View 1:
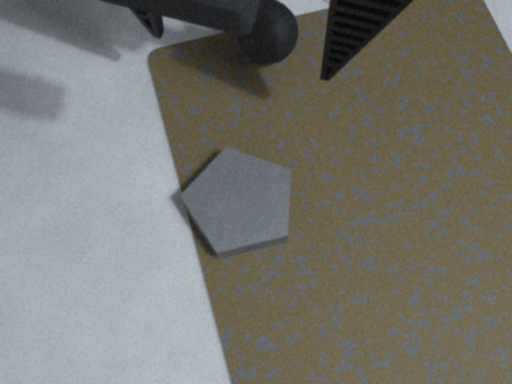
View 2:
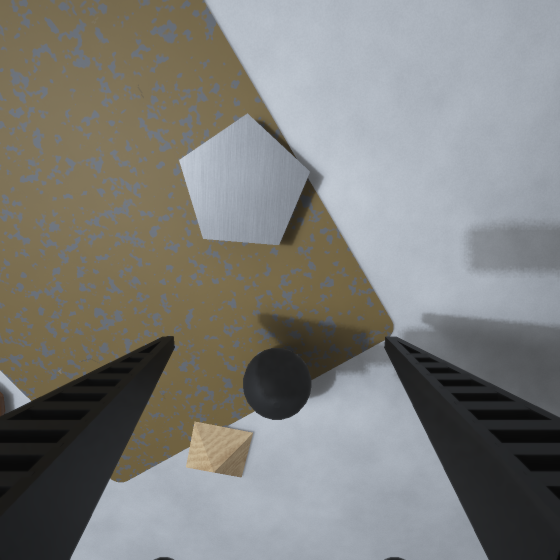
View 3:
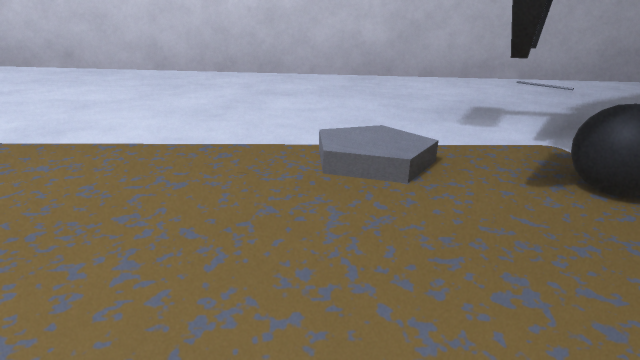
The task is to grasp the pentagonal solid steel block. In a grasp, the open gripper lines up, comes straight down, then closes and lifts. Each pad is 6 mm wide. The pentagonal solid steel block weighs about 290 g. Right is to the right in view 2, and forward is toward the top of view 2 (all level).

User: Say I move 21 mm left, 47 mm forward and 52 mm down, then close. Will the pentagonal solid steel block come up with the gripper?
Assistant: Yes

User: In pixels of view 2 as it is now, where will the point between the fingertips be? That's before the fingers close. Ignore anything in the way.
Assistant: [241, 221]

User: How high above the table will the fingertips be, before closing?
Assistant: 8 mm
